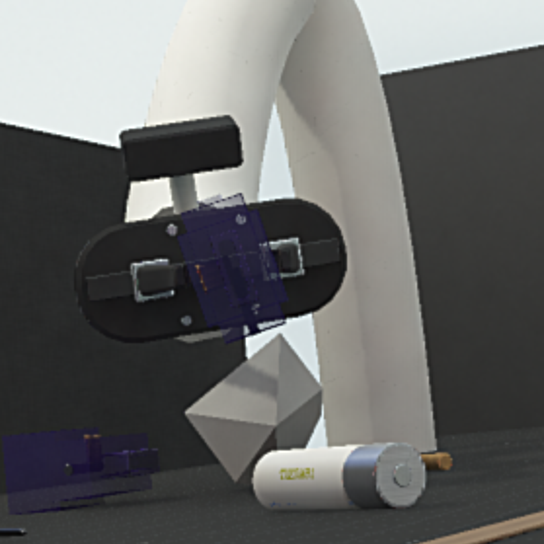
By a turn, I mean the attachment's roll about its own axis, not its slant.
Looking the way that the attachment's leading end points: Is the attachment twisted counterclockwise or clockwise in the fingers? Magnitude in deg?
Clockwise, 10 degrees
